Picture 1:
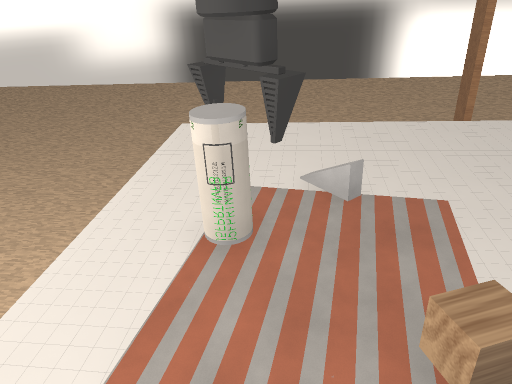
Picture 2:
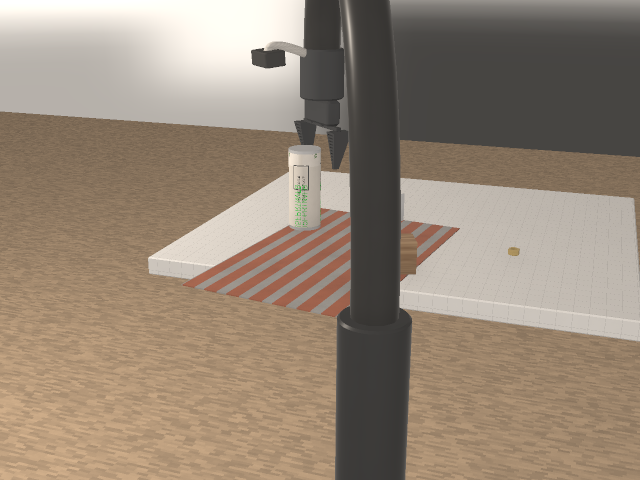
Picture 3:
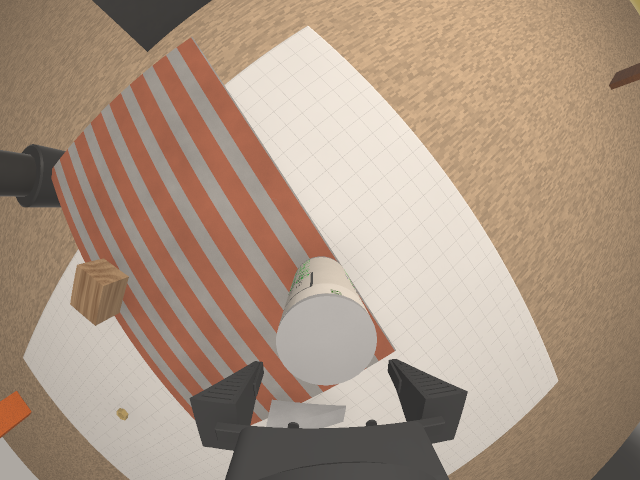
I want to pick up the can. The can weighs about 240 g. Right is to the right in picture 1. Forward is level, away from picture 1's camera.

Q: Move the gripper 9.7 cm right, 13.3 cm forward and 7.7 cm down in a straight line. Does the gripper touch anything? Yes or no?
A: No
